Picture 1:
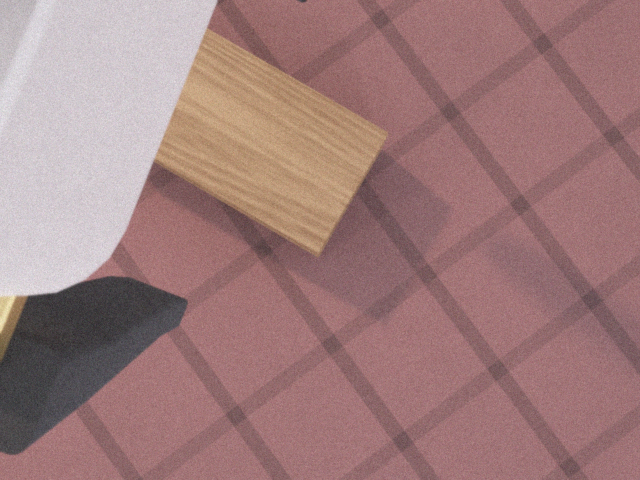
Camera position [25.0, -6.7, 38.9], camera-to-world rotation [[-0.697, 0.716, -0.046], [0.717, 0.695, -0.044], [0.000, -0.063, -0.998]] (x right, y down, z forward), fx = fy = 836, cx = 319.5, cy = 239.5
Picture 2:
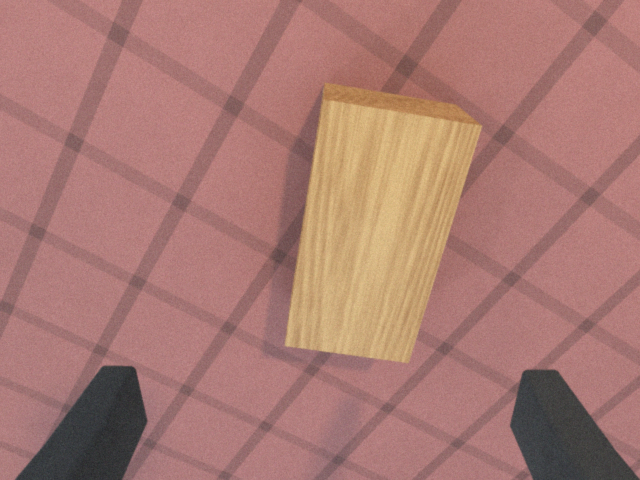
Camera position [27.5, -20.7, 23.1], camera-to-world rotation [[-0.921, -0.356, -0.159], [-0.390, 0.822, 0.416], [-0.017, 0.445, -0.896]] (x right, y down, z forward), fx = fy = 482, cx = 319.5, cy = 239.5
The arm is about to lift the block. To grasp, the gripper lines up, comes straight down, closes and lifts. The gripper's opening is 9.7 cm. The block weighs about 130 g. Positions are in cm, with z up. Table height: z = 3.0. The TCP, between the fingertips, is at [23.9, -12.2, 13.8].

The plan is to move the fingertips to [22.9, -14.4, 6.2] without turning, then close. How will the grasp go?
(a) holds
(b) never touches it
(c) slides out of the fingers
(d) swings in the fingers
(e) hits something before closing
a

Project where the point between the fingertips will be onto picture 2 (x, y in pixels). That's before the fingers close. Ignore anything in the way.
[372, 222]

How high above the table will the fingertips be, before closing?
3.2 cm

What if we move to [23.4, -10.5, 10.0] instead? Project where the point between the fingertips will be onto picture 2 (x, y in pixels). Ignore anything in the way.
[321, 356]

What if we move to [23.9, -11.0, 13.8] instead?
[310, 428]

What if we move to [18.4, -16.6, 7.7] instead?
[519, 233]
